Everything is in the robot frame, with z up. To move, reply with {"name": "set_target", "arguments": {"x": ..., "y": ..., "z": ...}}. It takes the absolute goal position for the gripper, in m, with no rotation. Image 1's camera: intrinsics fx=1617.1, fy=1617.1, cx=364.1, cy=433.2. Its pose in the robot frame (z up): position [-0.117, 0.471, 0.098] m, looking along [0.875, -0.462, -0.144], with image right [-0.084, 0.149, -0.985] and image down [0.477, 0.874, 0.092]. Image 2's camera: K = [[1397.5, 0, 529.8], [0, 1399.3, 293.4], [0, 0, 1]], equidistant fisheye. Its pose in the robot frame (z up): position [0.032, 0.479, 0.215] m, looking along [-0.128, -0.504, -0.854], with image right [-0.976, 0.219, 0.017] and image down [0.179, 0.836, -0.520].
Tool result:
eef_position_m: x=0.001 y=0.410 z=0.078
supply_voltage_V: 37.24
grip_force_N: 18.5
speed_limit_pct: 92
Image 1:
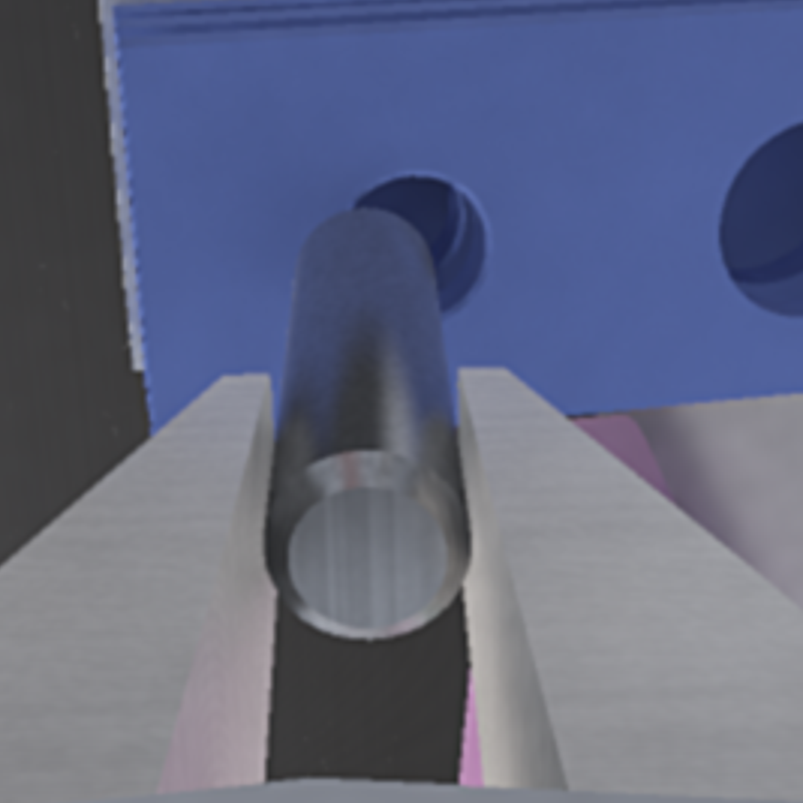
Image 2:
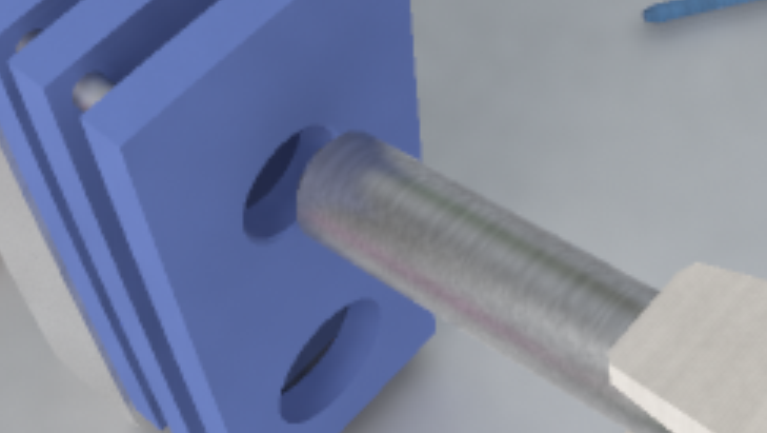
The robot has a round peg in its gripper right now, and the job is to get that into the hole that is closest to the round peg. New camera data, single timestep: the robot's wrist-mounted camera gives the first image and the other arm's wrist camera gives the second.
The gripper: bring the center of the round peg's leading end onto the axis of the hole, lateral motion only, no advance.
{"name": "set_target", "arguments": {"x": 0.001, "y": 0.410, "z": 0.071}}
